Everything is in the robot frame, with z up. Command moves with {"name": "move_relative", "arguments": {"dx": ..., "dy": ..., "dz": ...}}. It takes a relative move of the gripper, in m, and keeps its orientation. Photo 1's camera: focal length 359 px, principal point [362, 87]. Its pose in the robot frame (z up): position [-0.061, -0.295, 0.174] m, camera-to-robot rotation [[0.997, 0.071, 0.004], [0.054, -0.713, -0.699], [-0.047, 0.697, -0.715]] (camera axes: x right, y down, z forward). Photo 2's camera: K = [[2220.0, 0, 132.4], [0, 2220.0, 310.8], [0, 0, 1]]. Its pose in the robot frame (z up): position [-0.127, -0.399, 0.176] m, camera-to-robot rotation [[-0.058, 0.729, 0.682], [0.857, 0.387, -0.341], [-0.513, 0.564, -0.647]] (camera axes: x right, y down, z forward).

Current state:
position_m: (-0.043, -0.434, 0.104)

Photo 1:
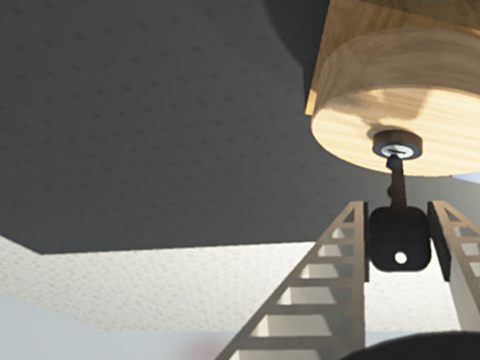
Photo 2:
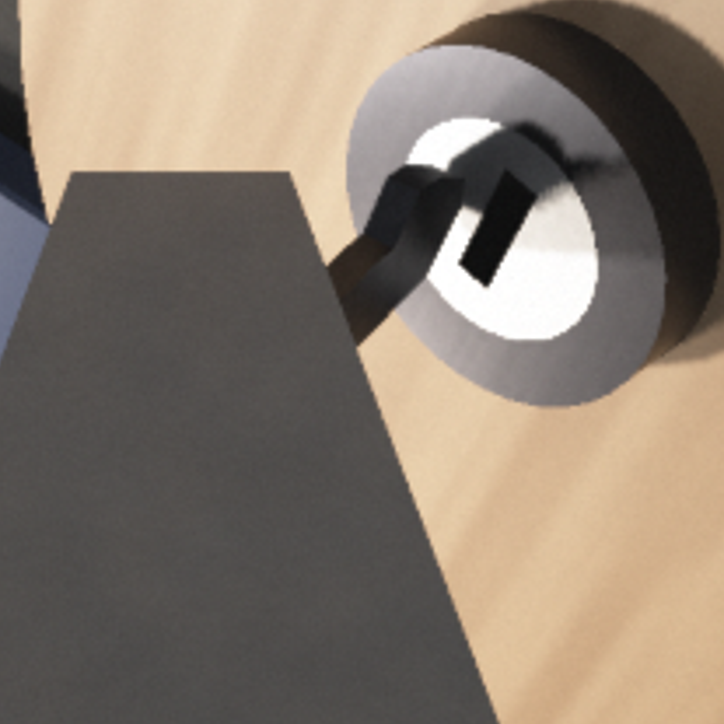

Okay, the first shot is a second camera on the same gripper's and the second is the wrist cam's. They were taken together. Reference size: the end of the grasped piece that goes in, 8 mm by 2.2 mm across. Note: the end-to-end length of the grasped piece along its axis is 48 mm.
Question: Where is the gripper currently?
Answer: (-0.043, -0.434, 0.104)
